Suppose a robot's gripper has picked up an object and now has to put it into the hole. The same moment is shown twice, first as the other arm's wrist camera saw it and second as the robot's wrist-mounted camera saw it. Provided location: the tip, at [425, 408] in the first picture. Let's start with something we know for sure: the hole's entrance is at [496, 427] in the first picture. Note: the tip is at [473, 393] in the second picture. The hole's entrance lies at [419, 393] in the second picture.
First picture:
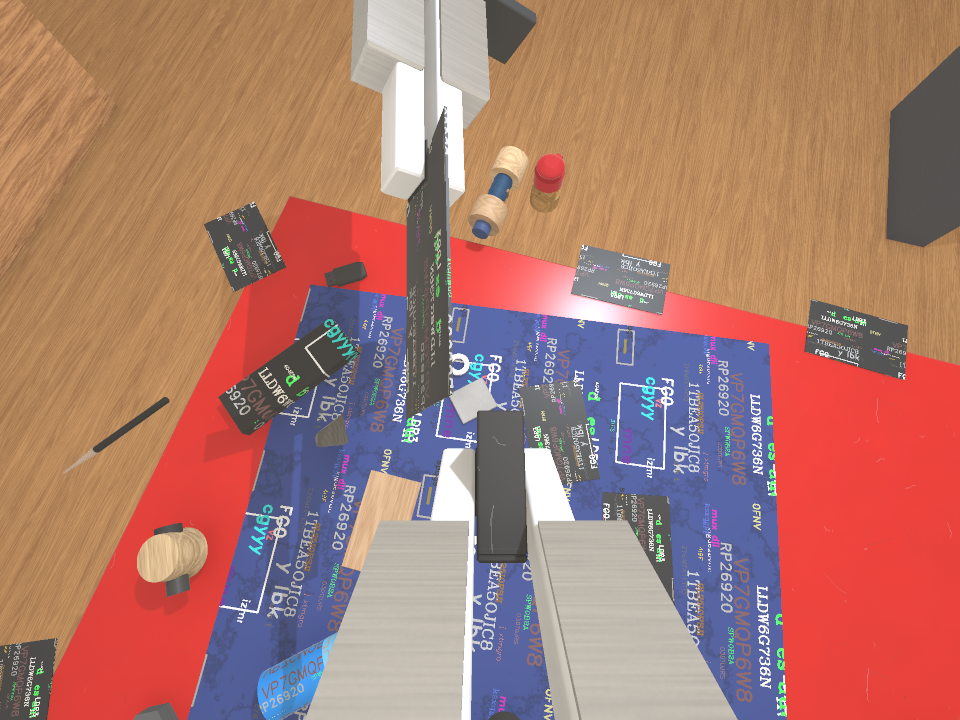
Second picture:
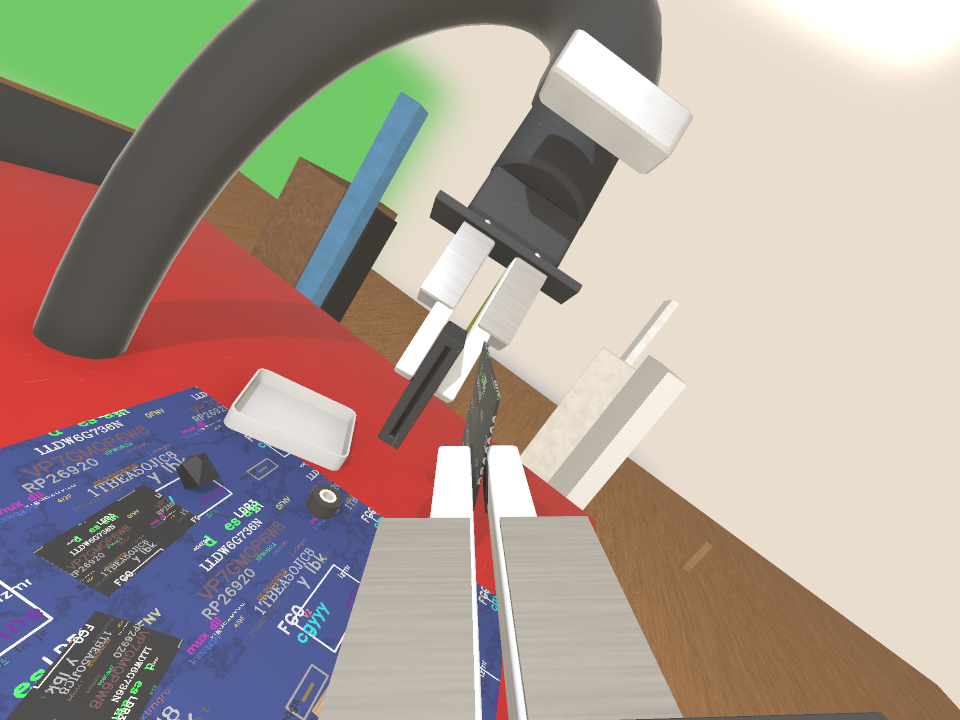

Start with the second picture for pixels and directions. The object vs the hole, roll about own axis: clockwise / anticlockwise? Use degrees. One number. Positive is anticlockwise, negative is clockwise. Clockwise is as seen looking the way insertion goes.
21
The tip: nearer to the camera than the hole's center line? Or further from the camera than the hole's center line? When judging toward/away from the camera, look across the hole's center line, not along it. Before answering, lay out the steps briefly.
The second picture: tip at [473, 393], hole at [419, 393]
The first picture: tip at [425, 408], hole at [496, 427]
Let g be the gap along the axis, d the offset away from the second picture's camera, and s the offset to the right in the second picture
s ≈ 25.7 mm
In the second picture it looks -10.8 mm out along the axis: 0.36 g + 0.92 d - 0.15 s = -10.8
In the first picture it looks 5.6 mm out along the axis: 0.99 g - 0.13 d + 0.04 s = 5.6
Solving: g = 3.4 mm, d = -8.9 mm
=> nearer
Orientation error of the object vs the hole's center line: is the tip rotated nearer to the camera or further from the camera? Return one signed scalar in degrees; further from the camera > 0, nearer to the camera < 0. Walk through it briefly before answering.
If it were straight, the object would be seen about 19° from end-on
It's seen about 18° from end-on
Its rear end leans 19 - 18 = 1° nearer to the camera, so its tip points further from the camera
=> 1
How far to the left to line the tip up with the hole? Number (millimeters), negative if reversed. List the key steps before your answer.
Tip at [473, 393], hole at [419, 393]
Gap along the axis ≈ 3.3 mm
Pushed straight in, it lands at [473, 390]
Its miss has a component of 51.5 px to the right
Scale that way ≈ 2.0 px/mm
Offset = 51.5 / 2.0 = 25.8 mm
=> 25.8
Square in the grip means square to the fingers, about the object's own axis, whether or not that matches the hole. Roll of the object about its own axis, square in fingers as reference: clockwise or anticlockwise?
clockwise
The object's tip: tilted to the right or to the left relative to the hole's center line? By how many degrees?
3 deg left
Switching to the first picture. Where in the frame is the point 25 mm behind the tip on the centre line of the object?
[424, 330]
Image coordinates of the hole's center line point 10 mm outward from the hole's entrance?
[495, 397]
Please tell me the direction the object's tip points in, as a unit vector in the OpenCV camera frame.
[0.04, 0.97, -0.24]
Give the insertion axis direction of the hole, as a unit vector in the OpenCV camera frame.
[0.00, 0.96, -0.28]
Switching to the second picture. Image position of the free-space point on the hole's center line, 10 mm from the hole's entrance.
[416, 400]
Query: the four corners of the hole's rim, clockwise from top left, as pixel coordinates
[446, 346], [450, 349], [393, 437], [389, 435]
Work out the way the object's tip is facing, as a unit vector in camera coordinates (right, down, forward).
[-0.04, -0.23, 0.97]
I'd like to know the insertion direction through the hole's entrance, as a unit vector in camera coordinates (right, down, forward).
[0.02, -0.25, 0.97]
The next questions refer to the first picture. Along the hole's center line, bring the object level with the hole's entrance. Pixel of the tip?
[425, 419]
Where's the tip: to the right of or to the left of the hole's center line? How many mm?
22.6 mm left
